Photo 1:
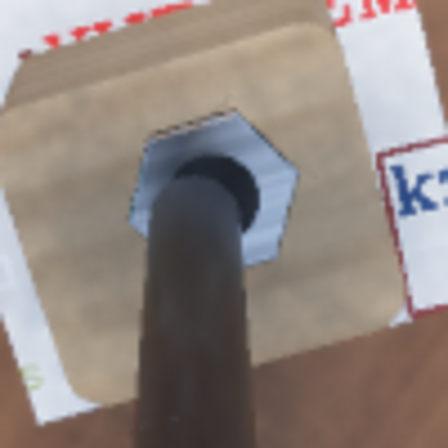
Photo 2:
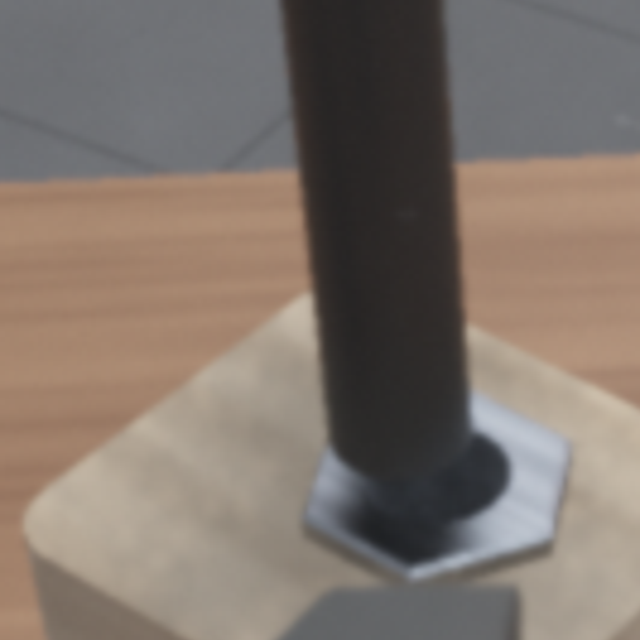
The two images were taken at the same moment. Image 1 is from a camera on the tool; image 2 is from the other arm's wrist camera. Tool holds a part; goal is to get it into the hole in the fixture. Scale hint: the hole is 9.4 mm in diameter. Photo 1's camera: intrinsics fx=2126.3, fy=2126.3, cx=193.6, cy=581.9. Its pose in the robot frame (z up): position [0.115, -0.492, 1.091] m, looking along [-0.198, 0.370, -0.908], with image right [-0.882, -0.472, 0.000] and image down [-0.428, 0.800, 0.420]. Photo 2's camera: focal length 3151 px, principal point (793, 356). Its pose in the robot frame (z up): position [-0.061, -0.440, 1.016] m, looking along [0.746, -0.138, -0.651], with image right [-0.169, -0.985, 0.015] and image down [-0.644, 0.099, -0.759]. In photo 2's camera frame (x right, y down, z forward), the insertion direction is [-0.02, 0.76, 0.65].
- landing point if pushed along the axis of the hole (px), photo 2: (403, 466)
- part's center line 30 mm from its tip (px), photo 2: (365, 36)
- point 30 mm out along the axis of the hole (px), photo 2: (406, 87)
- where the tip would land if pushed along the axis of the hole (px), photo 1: (194, 213)
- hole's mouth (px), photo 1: (213, 200)
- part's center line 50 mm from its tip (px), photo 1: (194, 389)
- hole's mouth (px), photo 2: (437, 474)
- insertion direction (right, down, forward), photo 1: [0.00, -0.42, 0.91]
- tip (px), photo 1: (194, 220)
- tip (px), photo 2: (400, 431)
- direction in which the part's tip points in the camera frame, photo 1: [0.00, -0.42, 0.91]
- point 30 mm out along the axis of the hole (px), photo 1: (216, 287)
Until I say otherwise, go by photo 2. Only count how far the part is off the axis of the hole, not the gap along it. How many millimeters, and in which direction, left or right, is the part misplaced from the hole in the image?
2.1 mm, left
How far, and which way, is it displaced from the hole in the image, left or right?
2.1 mm left
